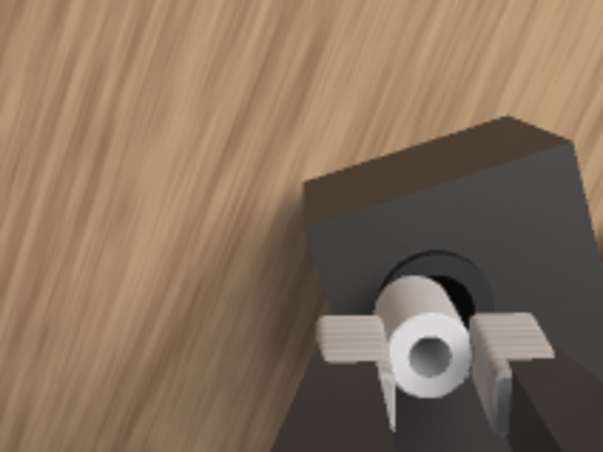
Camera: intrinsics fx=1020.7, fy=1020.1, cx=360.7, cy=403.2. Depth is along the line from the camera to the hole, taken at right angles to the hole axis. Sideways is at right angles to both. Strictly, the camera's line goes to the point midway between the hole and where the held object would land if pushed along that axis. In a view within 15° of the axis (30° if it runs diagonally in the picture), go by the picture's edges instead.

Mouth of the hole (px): (436, 313)
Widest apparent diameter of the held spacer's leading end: 77 px
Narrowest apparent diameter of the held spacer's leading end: 74 px
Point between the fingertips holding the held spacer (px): (425, 342)
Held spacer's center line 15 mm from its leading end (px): (423, 340)
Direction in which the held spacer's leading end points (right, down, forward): [-0.06, -0.34, 0.94]
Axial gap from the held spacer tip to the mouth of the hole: 3.7 mm
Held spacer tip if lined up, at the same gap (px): (439, 319)
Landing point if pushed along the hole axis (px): (410, 308)
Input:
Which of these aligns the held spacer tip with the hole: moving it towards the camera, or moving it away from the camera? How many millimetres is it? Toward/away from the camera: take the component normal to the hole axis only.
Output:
Away, 2.6 mm
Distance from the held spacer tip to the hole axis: 4.4 mm
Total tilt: 0.0 degrees
